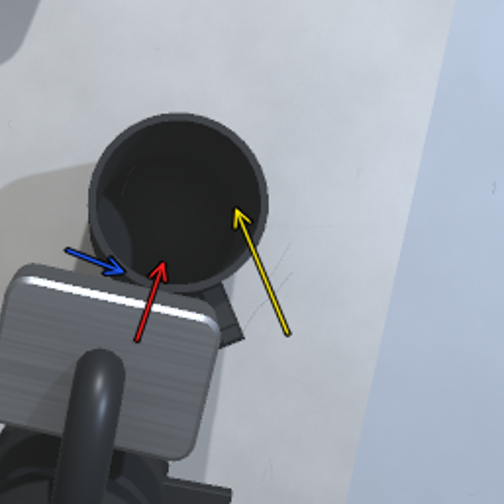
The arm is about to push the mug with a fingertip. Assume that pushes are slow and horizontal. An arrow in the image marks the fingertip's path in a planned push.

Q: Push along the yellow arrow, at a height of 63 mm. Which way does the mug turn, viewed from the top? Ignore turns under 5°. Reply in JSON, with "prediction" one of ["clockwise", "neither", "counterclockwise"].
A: {"prediction": "counterclockwise"}
